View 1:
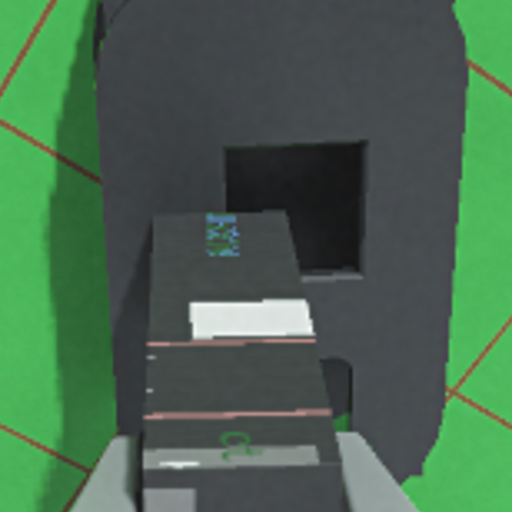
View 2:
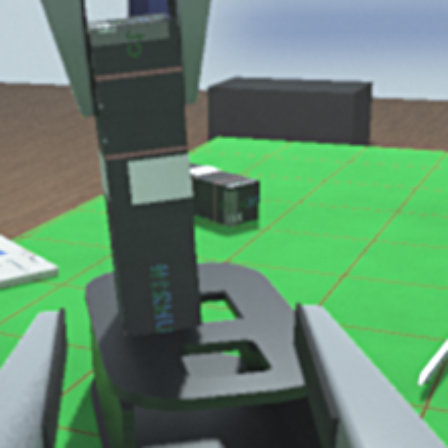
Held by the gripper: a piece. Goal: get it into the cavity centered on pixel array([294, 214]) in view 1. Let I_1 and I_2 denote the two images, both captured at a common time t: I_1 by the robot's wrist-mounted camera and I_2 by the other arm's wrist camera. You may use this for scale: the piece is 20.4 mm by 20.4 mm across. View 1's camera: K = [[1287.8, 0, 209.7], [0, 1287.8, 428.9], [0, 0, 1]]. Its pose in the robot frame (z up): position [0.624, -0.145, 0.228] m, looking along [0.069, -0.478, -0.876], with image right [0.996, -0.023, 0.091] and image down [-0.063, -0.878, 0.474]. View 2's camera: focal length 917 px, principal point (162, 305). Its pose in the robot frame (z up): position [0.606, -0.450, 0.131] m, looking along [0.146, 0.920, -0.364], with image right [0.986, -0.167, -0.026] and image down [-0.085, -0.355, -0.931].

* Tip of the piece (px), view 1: (220, 274)
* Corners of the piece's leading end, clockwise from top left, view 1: (153, 214), (285, 211), (283, 331), (158, 334)
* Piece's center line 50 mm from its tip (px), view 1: (232, 424)
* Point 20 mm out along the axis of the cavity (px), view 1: (314, 260)
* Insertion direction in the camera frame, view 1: [-0.09, -0.47, 0.88]
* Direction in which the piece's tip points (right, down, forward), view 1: [-0.02, -0.48, 0.88]
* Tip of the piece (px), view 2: (158, 317)
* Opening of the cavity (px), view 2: (195, 307)
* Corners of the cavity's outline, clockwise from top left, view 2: (152, 297), (223, 291), (241, 317), (164, 324)
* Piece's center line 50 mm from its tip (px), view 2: (140, 135)
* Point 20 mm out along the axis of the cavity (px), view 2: (194, 239)
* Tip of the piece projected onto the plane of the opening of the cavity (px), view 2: (159, 322)
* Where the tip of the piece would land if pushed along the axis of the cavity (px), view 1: (219, 271)
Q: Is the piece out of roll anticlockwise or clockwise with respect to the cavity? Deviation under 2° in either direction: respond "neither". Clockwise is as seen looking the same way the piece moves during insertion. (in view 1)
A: neither
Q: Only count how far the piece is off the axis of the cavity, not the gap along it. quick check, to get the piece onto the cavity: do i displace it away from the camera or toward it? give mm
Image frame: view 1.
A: toward the camera, 4.6 mm
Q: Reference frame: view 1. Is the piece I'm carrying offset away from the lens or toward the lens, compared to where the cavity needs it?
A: It's offset away from the lens.
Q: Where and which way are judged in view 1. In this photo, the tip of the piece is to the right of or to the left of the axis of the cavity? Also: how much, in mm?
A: Left, 14.1 mm
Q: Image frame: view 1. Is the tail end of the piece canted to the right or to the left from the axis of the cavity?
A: Left
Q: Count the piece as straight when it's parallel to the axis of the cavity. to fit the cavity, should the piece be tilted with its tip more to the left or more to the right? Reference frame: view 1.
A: left
